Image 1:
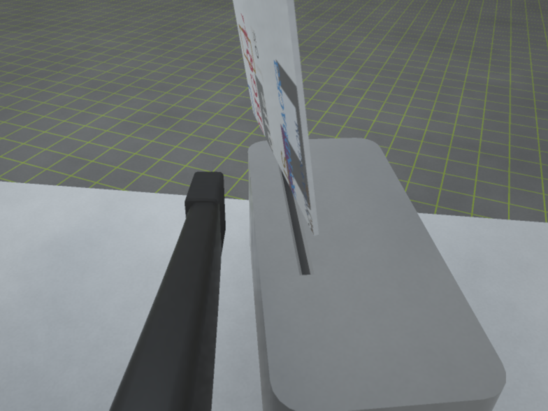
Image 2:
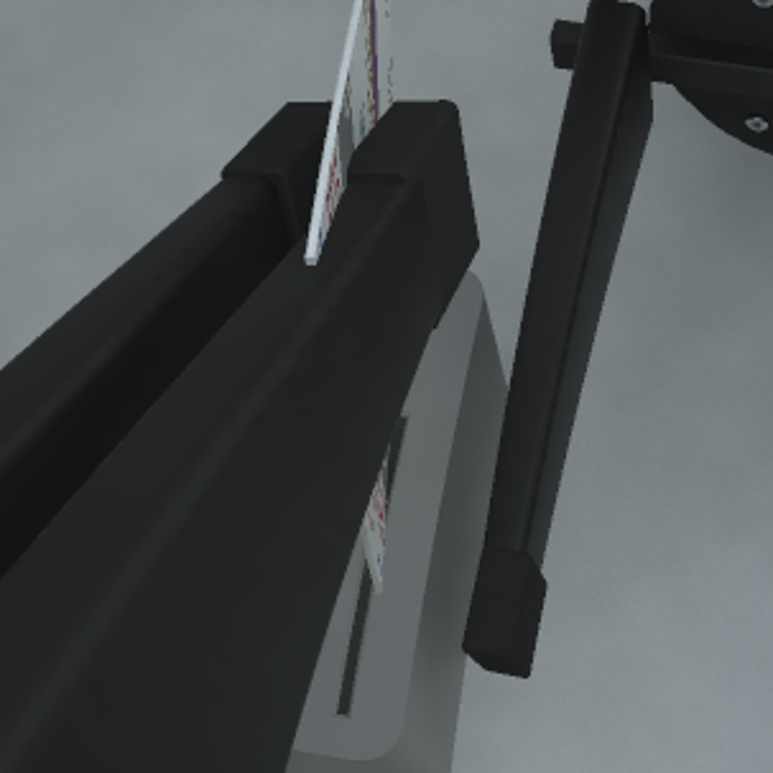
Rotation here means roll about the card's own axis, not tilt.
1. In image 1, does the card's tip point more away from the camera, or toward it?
away
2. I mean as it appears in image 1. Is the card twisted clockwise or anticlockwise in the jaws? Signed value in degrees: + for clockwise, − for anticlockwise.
-8
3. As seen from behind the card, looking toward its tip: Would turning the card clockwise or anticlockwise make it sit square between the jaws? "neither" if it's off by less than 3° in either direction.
clockwise
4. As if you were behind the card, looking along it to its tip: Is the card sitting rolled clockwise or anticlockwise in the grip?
anticlockwise
